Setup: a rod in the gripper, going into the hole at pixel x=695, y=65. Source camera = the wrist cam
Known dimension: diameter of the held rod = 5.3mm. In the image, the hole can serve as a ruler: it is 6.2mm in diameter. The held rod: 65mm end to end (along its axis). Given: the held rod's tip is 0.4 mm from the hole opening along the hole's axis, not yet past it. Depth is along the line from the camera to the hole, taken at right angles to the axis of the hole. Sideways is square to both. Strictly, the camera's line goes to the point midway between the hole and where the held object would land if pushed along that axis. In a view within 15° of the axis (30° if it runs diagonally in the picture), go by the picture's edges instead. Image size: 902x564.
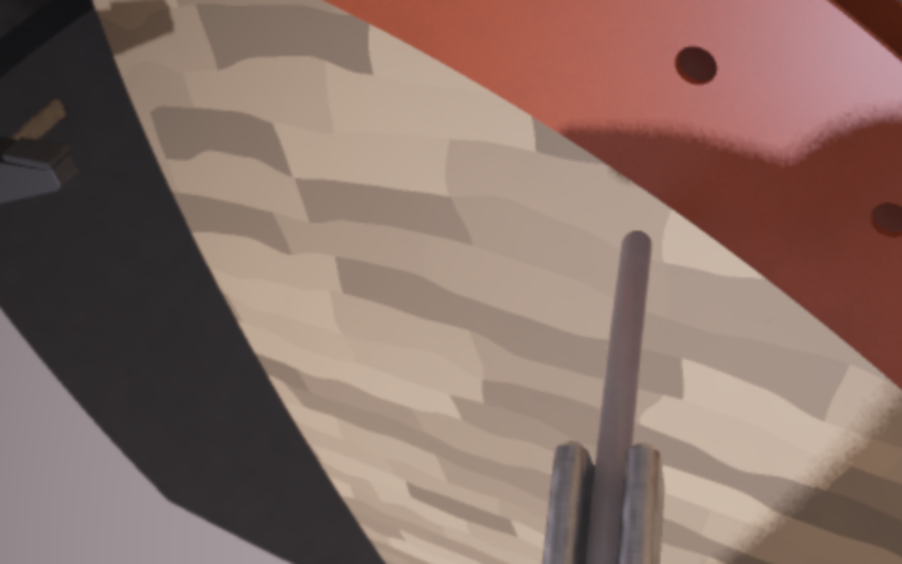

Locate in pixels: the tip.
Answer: x=638, y=233

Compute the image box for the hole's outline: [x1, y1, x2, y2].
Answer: [674, 46, 717, 85]

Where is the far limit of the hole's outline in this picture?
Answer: x=684, y=80

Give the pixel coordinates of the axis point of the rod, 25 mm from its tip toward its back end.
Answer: x=623, y=360

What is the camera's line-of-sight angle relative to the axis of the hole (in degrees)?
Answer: 30.2

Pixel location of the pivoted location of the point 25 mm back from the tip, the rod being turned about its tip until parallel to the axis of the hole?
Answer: x=572, y=330

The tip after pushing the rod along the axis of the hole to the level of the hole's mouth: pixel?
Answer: x=639, y=232

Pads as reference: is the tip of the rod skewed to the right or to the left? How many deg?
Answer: 0.0°

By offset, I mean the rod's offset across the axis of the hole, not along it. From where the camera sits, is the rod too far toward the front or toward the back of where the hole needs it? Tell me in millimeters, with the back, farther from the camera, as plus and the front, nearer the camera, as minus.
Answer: +33 mm

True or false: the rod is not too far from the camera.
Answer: False

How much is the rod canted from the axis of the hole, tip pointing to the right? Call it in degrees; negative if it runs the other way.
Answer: -21.4

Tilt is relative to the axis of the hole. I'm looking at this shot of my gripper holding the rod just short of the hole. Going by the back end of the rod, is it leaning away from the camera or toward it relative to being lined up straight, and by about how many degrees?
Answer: Away from the camera, 3.3°

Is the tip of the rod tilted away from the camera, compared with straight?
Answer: No
